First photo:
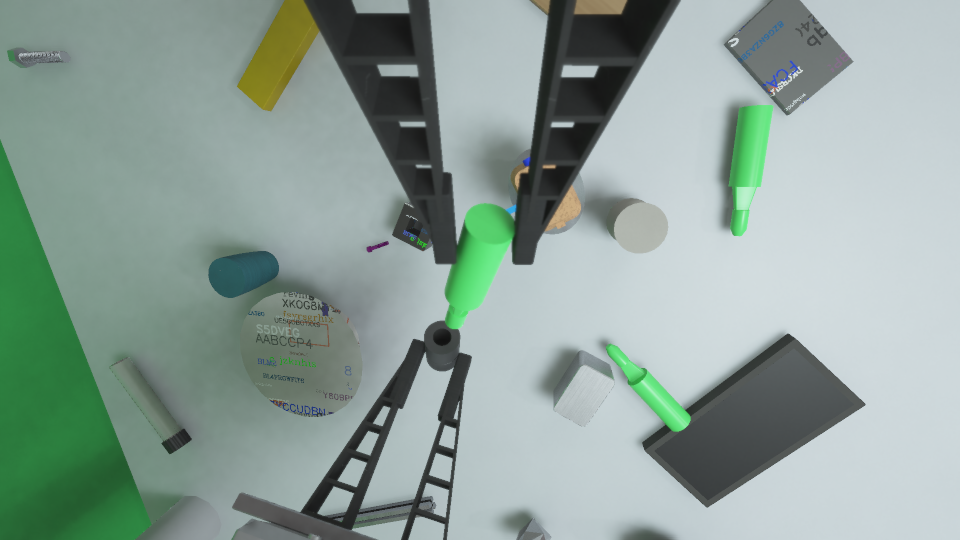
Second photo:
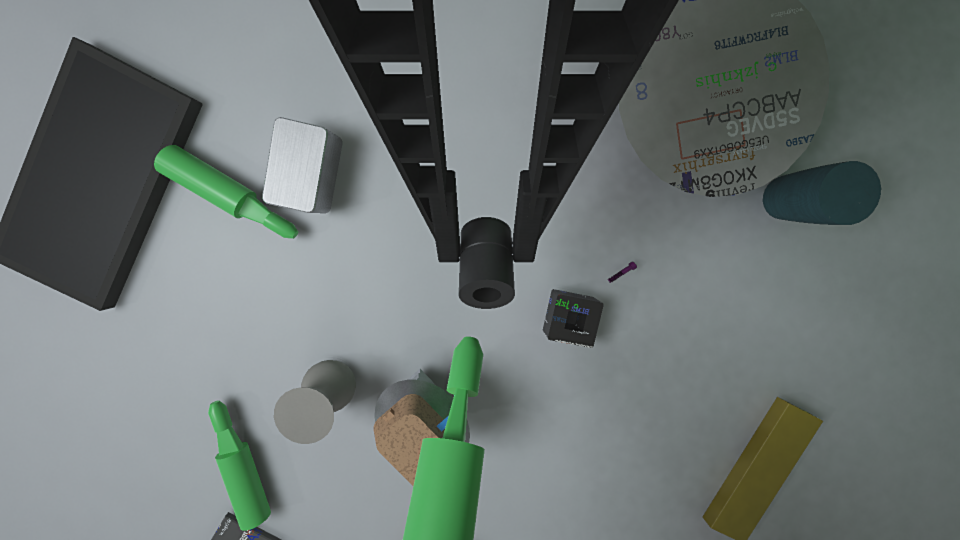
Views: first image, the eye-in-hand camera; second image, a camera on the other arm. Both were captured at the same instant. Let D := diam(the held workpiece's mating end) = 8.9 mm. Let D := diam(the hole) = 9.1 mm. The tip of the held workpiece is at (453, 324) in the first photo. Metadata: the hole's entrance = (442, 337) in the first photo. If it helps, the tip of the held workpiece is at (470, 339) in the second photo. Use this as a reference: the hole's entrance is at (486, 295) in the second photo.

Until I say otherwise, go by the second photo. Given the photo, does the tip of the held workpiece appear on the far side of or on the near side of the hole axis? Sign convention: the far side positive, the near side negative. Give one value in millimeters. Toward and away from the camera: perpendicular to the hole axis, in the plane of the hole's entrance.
1.7
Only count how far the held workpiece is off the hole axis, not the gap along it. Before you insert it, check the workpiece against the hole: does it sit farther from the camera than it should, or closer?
Farther
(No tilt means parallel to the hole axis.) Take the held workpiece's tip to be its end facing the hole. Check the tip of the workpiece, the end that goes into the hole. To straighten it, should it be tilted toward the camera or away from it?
Away from it
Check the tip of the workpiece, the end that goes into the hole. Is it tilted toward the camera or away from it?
Toward the camera
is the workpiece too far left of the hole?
yes
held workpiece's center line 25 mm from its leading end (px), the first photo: (462, 298)
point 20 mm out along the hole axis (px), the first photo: (441, 319)
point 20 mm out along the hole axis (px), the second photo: (487, 354)
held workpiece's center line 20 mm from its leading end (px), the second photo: (459, 407)
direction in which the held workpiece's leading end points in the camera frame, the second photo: [0.14, -0.84, 0.52]
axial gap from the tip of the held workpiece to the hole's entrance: 14.5 mm
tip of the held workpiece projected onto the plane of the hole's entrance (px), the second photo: (471, 297)
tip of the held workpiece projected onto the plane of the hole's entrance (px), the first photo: (452, 336)
